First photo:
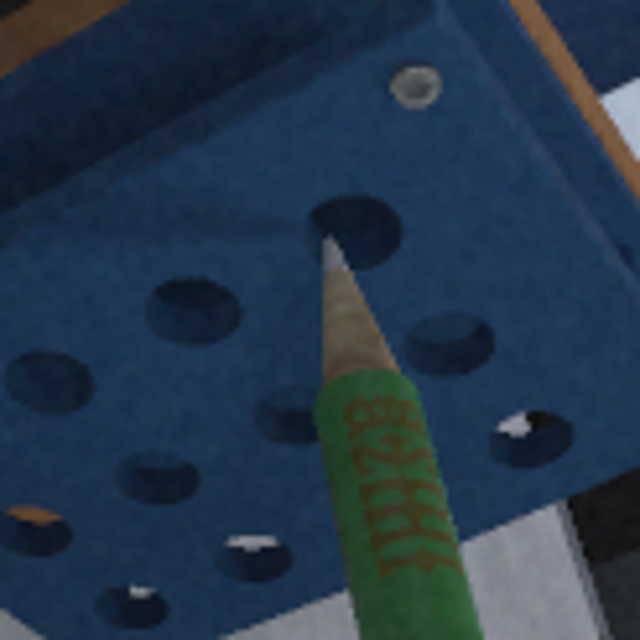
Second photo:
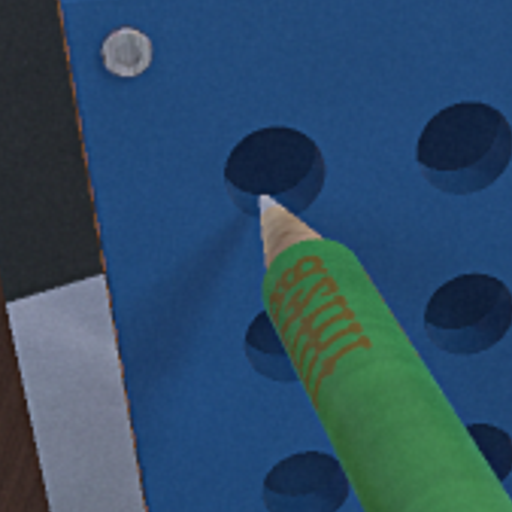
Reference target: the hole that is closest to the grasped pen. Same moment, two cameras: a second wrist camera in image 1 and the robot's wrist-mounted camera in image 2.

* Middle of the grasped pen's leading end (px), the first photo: x=329, y=241

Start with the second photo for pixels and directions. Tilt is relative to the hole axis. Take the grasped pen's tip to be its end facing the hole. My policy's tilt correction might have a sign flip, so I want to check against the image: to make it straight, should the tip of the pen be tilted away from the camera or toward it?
The tip should be tilted toward the camera.

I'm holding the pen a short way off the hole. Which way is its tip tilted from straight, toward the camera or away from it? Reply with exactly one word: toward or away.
away
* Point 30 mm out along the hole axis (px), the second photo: x=325, y=320
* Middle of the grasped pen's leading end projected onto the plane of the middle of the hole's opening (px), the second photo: x=261, y=192
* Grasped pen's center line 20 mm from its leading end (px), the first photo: x=361, y=385

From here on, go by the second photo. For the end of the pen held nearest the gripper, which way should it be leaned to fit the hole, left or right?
left
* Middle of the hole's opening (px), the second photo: x=275, y=174
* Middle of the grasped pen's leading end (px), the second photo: x=263, y=198
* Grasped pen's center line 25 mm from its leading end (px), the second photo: x=320, y=299
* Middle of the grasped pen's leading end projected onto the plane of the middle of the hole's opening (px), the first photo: x=329, y=231
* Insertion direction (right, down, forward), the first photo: [-0.13, -0.55, 0.83]

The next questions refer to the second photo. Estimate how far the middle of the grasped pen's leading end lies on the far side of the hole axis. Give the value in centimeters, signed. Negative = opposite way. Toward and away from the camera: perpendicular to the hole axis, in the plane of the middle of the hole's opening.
0.15
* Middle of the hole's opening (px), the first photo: x=352, y=233

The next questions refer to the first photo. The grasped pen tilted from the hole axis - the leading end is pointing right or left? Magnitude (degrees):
Left, 5.7 degrees

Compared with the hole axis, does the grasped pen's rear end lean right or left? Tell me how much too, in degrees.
Right, 5.7 degrees
